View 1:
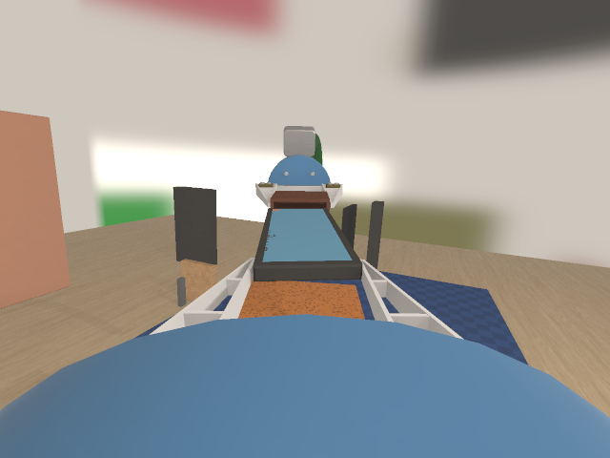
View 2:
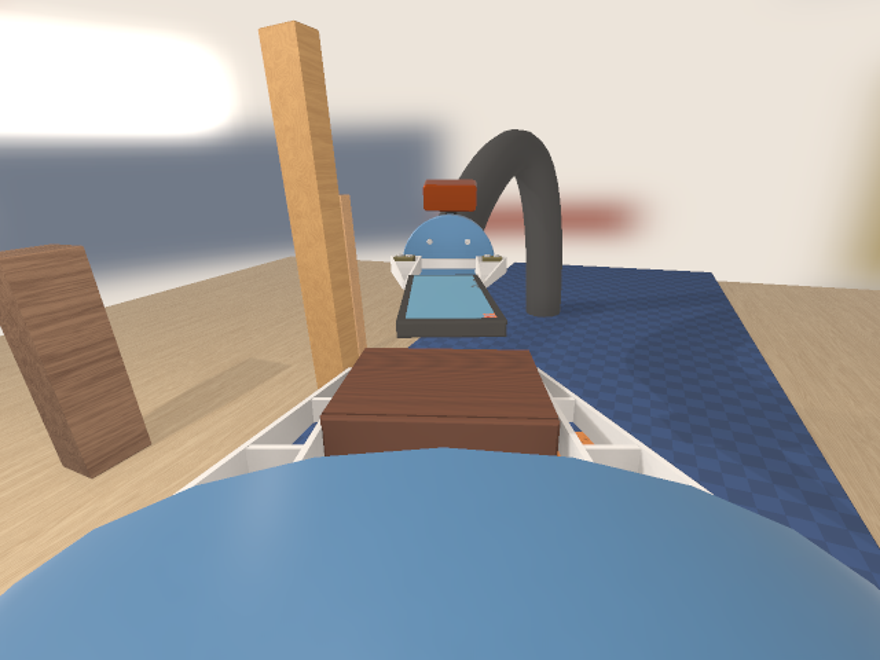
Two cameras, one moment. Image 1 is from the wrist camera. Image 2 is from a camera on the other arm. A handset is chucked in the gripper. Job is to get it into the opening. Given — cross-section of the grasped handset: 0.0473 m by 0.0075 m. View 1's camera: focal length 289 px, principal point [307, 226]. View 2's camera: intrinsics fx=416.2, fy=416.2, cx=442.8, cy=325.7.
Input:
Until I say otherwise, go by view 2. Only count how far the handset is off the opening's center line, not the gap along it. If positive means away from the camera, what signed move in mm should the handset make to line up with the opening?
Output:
+3.9 mm
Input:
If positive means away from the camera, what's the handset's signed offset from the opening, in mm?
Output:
-3.9 mm
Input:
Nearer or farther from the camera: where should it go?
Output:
farther
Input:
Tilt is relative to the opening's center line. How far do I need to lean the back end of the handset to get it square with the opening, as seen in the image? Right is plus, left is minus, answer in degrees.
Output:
4°
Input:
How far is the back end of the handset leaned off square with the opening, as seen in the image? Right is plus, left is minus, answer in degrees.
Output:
-4°
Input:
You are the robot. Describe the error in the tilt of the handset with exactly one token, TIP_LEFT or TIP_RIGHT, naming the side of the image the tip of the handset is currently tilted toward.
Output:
TIP_RIGHT
